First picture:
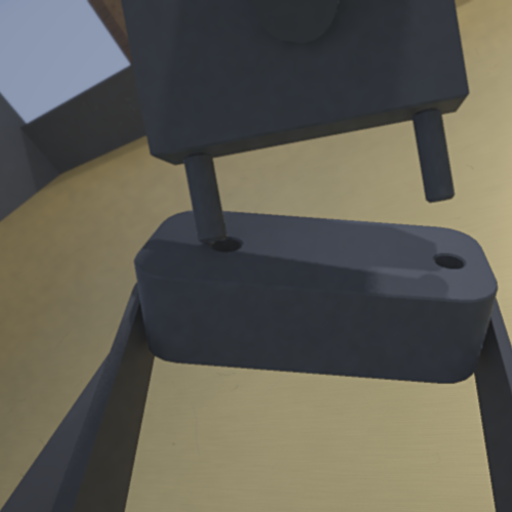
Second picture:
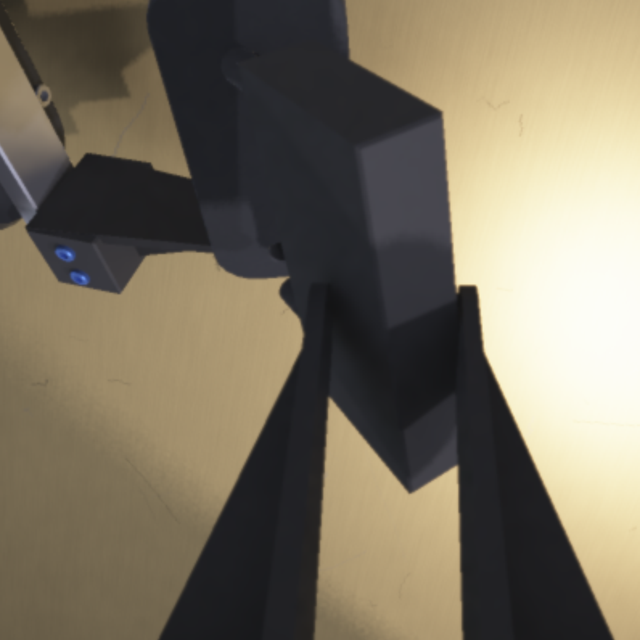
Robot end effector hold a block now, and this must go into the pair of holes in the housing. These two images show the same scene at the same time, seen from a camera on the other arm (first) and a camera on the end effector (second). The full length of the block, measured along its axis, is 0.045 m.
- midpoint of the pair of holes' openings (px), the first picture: [337, 252]
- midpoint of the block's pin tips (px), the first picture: [325, 221]
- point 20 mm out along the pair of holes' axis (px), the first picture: [345, 145]
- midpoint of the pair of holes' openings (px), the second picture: [269, 172]
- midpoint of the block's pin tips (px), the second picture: [266, 186]
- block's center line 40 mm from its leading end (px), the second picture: [403, 313]
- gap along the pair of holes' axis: 6.0 mm
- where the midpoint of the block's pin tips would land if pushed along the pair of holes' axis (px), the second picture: [266, 160]
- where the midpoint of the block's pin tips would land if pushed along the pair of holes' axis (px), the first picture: [323, 251]
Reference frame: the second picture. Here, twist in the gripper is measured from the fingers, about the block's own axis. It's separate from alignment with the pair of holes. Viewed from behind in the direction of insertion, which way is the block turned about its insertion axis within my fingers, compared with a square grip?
Anticlockwise
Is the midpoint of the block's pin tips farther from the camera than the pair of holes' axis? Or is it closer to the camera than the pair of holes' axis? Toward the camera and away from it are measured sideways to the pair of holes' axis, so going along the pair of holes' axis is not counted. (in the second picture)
closer
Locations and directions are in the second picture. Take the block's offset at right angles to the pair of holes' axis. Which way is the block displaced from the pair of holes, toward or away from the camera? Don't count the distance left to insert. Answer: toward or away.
toward
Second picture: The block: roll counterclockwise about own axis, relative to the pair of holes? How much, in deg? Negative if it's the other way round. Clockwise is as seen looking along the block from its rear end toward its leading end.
1
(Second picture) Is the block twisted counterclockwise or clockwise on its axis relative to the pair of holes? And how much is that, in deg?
counterclockwise, 1°
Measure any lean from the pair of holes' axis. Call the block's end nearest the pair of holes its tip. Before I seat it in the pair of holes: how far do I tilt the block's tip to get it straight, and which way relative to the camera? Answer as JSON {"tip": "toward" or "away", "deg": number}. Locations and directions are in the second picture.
{"tip": "toward", "deg": 20}
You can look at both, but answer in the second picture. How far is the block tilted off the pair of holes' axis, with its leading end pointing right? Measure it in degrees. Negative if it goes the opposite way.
-25
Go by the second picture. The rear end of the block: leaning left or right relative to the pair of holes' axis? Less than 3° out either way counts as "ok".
right
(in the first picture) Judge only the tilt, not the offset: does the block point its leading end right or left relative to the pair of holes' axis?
right
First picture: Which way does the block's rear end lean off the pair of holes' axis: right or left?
left
